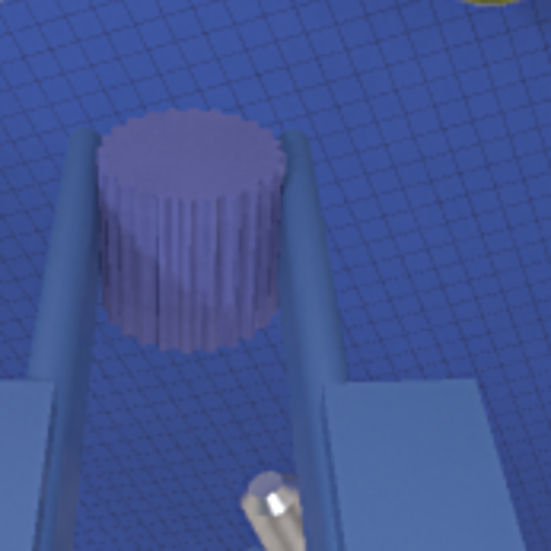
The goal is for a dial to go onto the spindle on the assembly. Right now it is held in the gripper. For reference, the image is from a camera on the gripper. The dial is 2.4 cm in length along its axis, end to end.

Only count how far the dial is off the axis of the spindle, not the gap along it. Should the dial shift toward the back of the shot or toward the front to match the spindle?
Toward the front
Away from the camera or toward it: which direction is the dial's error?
Away from the camera.
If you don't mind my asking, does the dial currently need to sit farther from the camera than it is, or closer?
closer
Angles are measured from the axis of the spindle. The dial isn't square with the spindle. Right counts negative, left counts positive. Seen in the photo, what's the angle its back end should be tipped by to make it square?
21°
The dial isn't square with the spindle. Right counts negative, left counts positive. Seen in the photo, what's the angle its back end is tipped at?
-21°
